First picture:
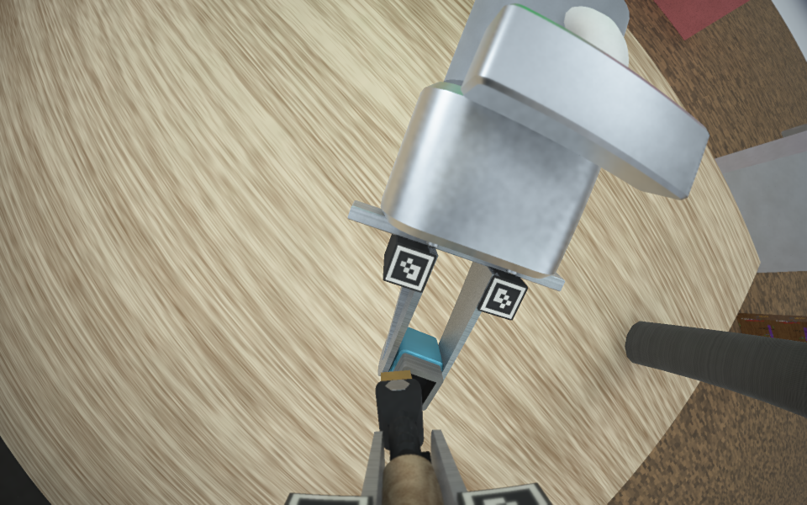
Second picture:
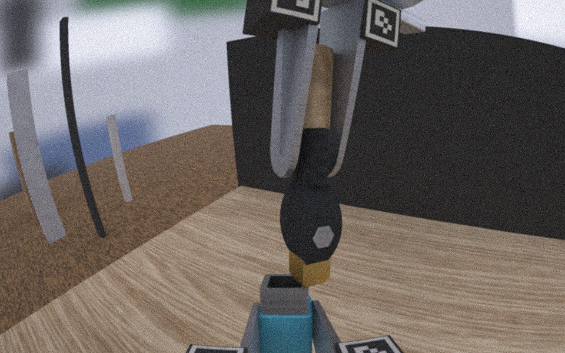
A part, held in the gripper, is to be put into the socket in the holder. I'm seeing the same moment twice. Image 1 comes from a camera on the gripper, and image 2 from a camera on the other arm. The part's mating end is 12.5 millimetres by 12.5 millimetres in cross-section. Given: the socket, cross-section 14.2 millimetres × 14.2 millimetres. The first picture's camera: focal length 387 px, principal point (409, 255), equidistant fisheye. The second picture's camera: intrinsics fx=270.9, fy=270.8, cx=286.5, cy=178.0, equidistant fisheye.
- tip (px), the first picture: (395, 380)
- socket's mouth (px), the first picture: (415, 389)
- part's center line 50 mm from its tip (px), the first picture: (405, 451)
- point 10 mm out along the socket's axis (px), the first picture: (416, 403)
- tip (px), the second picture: (309, 280)
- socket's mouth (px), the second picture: (285, 281)
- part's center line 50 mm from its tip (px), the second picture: (309, 160)
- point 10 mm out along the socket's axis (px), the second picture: (284, 259)
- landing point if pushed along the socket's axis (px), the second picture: (309, 282)
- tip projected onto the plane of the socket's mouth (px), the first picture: (395, 379)

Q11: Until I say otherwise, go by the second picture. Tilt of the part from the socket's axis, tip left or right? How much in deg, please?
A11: left, 1 deg

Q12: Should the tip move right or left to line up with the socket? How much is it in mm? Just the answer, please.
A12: left, 10.1 mm

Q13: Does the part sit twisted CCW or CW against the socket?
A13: It sits twisted 28° CCW.

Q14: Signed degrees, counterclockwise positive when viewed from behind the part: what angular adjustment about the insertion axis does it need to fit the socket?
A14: -28

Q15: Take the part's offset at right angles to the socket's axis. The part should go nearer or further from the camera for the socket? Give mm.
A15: Further, 1.9 mm.

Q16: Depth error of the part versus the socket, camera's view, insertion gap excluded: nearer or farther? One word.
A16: nearer

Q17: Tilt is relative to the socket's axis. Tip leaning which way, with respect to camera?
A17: Away from the camera.

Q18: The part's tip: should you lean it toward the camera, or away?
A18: toward
